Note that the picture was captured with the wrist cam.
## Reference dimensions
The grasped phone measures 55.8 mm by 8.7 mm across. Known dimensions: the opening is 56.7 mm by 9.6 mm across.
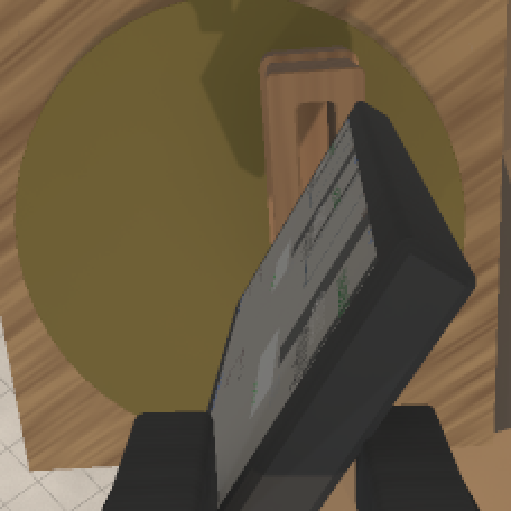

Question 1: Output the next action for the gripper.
Tilt the grasped phone's tail end 3 deg right, pivoting on its tip. Twist it 34 deg counterclockwise, as seen from its tail end. Shift the grasped phone 4.2 mm right and 5.6 mm down in the image. Then push it straight in.

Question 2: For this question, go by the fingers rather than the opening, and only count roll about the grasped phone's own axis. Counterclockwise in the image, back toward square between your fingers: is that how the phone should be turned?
Yes
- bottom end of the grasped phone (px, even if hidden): (309, 216)
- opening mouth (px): (321, 215)
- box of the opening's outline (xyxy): [297, 100, 343, 319]
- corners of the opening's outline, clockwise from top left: (297, 103), (335, 100), (343, 317), (308, 319)
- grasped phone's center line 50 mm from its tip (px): (306, 275)
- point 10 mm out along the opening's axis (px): (323, 223)
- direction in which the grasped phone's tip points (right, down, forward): [0.06, -0.40, 0.92]

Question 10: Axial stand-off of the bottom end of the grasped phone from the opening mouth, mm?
Unclear from nearly end-on: about 12 to 38 mm. A side view would help.
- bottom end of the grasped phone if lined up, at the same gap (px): (327, 240)
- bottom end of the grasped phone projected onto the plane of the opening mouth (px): (305, 193)
